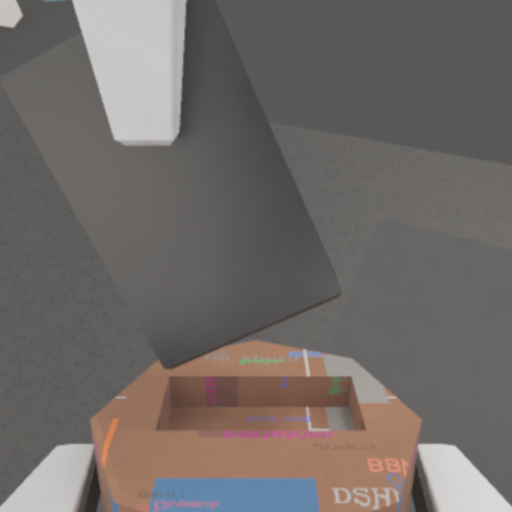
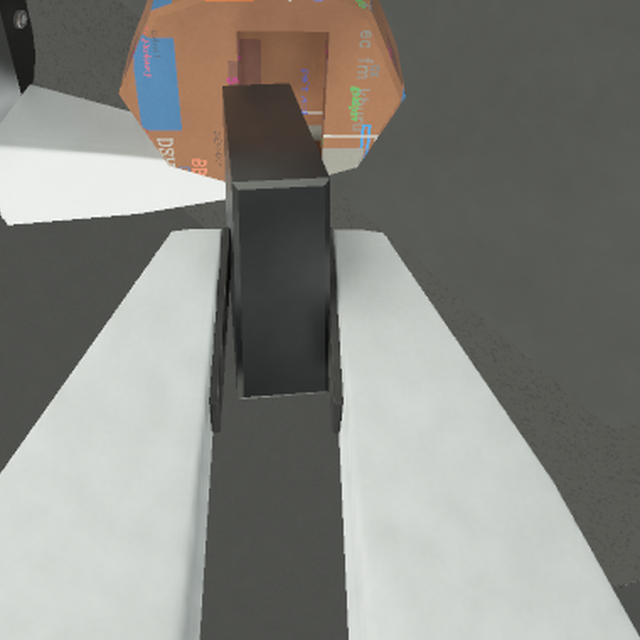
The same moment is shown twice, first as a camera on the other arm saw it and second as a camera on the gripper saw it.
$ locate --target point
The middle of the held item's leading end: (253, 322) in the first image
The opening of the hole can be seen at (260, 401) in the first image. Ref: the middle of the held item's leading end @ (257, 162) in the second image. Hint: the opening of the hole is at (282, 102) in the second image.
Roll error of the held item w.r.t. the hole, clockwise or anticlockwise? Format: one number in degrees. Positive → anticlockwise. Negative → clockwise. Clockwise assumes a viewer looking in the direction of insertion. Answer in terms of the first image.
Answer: 0.0
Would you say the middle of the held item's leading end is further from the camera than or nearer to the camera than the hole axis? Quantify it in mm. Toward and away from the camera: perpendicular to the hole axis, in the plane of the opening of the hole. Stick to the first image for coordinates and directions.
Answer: Nearer, 4.6 mm
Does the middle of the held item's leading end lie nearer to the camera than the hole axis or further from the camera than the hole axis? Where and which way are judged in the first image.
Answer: Nearer
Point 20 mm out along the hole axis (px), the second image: (281, 172)
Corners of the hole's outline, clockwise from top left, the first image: (168, 376), (351, 376), (366, 430), (155, 430)
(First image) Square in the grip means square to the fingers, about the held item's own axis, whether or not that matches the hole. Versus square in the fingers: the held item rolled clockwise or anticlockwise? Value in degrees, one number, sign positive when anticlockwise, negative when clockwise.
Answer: 1.2
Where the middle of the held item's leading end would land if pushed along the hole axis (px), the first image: (254, 415)
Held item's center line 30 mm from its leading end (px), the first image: (168, 152)
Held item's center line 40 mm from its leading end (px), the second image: (277, 262)
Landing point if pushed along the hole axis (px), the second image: (259, 97)
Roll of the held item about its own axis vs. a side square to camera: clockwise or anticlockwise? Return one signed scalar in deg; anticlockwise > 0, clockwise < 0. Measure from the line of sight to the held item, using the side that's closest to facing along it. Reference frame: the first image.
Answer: -10.2
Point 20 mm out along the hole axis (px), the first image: (260, 302)
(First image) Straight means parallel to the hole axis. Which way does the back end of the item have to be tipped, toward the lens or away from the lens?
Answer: Toward the lens
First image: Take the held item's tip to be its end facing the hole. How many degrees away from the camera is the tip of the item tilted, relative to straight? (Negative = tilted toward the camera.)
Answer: -6.0°
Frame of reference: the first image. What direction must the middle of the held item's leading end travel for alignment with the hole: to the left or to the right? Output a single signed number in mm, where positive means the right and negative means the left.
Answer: 1.2
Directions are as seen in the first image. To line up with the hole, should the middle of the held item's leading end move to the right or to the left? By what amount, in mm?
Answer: Right, 1.2 mm
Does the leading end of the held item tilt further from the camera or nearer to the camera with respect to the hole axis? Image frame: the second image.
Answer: Further
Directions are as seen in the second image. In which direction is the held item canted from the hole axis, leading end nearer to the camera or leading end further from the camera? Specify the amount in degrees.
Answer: Further, 25.4°
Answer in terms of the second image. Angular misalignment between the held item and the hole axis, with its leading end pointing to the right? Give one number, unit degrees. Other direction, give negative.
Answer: -5.2
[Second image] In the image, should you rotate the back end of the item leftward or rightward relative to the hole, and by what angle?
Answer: Leftward, 5.2°
